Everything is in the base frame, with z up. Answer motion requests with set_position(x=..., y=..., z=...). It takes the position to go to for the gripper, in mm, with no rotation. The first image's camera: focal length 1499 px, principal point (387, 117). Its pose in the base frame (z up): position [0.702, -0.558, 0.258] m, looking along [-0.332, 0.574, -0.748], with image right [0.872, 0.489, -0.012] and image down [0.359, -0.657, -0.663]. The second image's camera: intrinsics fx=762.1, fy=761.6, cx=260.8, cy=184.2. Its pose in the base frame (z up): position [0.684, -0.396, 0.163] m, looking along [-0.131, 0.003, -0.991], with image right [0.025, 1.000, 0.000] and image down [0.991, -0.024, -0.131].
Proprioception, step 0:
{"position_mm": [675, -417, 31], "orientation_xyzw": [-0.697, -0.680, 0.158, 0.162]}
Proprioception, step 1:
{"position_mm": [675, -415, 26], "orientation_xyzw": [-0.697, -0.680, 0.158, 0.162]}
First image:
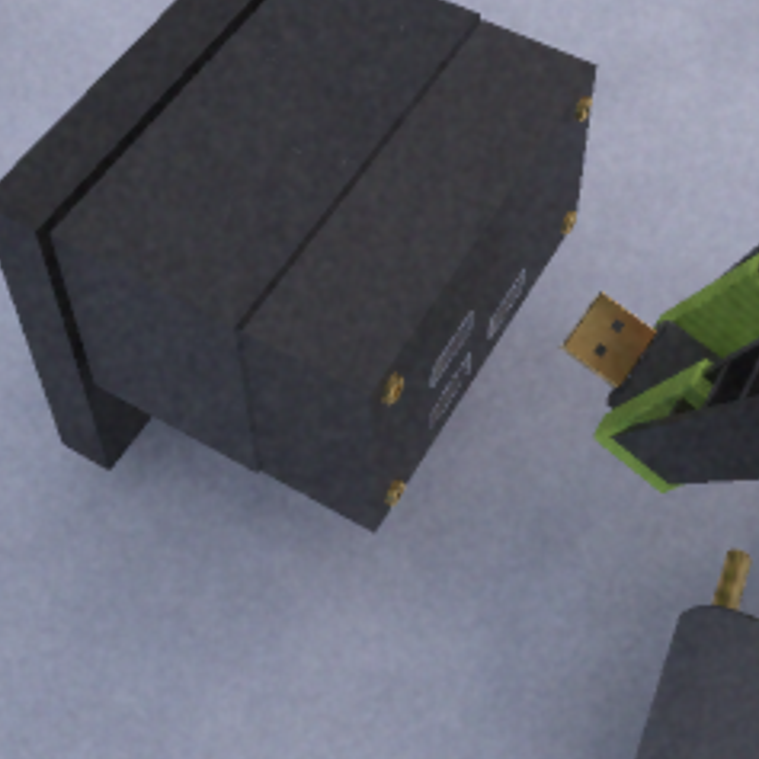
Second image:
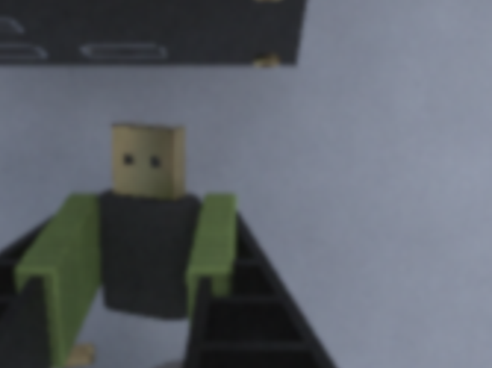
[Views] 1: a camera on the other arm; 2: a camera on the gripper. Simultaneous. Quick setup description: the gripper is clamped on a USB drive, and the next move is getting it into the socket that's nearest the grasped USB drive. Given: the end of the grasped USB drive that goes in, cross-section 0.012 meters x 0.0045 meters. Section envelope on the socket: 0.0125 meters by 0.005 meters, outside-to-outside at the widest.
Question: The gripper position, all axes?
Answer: [675, -415, 26]
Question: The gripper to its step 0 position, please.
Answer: set_position(x=675, y=-417, z=31)
